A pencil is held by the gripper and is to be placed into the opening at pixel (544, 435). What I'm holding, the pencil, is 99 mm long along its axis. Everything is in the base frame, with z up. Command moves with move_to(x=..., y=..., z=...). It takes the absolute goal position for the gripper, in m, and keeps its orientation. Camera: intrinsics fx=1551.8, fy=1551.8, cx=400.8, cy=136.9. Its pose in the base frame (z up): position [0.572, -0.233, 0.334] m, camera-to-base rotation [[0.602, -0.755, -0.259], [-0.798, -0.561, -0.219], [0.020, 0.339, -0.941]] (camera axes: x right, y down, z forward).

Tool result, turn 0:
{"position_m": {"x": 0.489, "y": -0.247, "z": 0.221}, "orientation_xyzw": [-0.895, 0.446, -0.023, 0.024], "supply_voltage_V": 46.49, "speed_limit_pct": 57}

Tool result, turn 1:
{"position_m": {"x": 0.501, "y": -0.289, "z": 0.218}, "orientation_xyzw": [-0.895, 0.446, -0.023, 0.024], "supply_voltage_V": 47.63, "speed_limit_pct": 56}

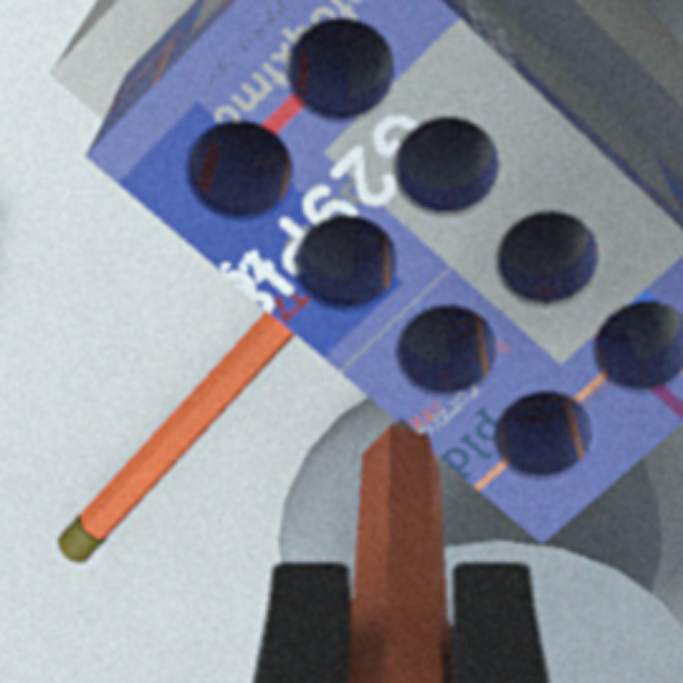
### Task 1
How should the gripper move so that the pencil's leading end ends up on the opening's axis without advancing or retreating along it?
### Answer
move_to(x=0.503, y=-0.314, z=0.218)
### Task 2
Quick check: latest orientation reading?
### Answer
[-0.895, 0.446, -0.023, 0.024]
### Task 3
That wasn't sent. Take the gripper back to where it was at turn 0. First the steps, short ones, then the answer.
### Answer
Now at {"x": 0.501, "y": -0.289, "z": 0.218}
Move by {"x": -0.012, "y": 0.042, "z": 0.003}
x: 0.501 - 0.012 = 0.489
y: -0.289 + 0.042 = -0.247
z: 0.218 + 0.003 = 0.221
Answer: move_to(x=0.489, y=-0.247, z=0.221)
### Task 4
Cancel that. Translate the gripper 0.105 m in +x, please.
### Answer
move_to(x=0.606, y=-0.289, z=0.218)
